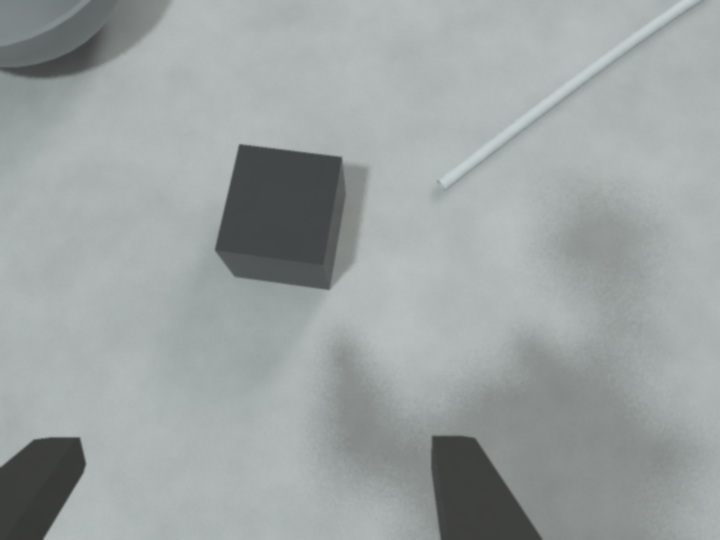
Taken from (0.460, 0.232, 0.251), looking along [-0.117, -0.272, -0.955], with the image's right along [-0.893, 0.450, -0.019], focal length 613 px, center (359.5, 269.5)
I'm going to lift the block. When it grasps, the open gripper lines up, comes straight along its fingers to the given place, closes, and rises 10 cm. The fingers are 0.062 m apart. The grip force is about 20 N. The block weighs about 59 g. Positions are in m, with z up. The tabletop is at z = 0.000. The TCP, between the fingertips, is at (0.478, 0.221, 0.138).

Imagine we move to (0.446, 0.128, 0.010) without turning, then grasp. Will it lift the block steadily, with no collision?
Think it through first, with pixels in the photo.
Open fingertips: (215, 216) and (361, 214)
Their height above the table: 0.010 m
Way in: clear.
The fingers overlap it by 0.036 m from their tips.
Width at the pads: 0.044 m
Once gripped, the pads press on it head-on.
Weight: about 59 g
Center of mass: (286, 219)
The pads can hold that.
Answer: Yes

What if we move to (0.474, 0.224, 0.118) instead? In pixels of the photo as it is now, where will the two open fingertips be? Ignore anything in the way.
(148, 455) and (445, 454)

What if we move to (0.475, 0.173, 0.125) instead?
(48, 240) and (329, 237)

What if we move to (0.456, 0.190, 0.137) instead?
(138, 252) and (451, 250)

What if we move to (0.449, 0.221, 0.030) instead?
(297, 417) and (474, 416)

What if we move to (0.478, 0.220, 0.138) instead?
(80, 442) and (426, 441)

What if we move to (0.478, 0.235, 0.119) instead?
(147, 513) and (455, 513)

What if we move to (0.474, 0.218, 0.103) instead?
(158, 433) and (422, 432)
